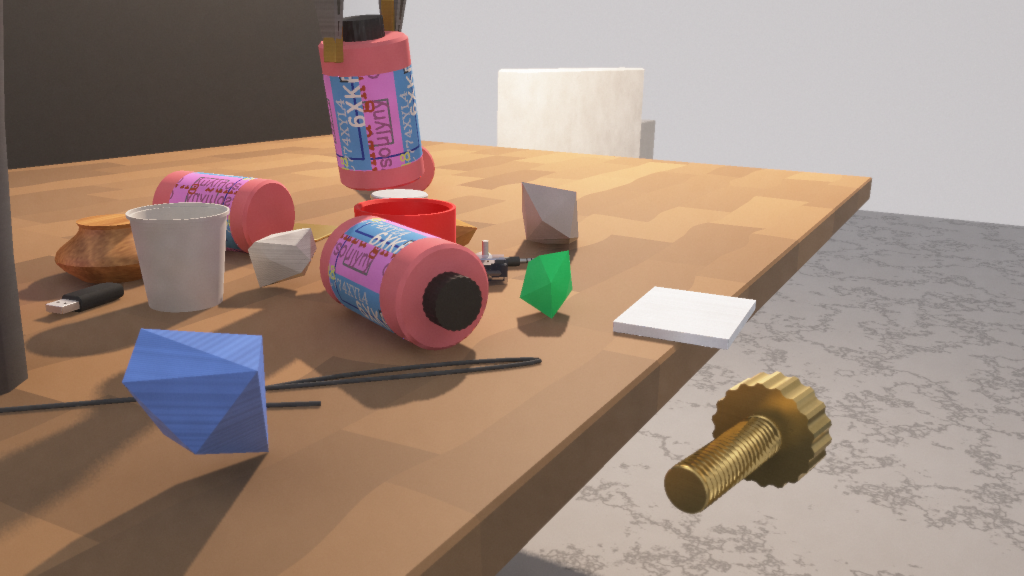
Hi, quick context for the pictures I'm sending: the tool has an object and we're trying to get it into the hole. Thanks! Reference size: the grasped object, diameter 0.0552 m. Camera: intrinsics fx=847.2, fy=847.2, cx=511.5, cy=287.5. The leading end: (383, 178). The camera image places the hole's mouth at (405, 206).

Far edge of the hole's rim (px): (404, 198)
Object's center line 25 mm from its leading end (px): (377, 141)
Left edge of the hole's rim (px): (360, 206)
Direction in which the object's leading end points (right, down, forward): [0.08, 0.90, 0.42]
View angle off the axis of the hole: 80°
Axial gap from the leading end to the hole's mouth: 17 mm
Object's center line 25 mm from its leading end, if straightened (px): (382, 139)
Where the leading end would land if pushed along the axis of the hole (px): (383, 204)
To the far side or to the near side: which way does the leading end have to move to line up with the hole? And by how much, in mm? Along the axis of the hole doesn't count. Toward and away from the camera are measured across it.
Unclear from this view: somewhere between 20 mm to the near side and 4 mm to the near side. A closer look or another angle would help.
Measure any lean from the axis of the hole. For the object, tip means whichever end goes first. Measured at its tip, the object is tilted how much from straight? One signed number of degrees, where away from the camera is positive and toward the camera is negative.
+8°
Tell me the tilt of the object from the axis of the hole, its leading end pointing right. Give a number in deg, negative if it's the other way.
+7
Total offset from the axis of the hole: 16 mm
